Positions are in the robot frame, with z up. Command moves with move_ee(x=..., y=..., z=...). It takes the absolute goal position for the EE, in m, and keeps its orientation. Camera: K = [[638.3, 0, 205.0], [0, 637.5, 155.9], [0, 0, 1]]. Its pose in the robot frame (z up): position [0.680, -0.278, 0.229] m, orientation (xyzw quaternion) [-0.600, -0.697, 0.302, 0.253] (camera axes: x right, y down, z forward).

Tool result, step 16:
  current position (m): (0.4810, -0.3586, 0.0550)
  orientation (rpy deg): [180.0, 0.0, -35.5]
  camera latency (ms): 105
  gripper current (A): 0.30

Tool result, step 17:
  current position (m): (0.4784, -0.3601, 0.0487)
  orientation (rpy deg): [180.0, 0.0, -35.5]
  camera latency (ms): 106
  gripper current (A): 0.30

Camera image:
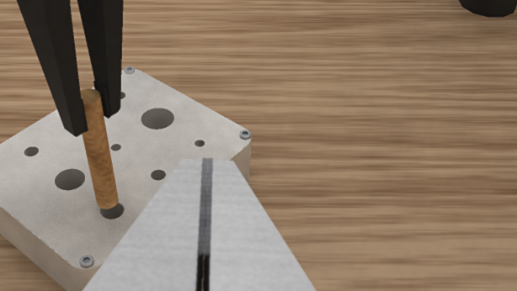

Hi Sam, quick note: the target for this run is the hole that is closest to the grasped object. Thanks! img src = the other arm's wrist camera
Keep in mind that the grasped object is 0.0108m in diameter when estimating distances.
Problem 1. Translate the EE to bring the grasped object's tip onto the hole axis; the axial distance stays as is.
move_ee(x=0.4801, y=-0.3578, z=0.0487)
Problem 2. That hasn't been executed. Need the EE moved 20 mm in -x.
move_ee(x=0.4584, y=-0.3601, z=0.0487)
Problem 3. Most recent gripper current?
0.30 A
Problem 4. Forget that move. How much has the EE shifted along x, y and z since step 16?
(-0.0026, -0.0015, -0.0063)
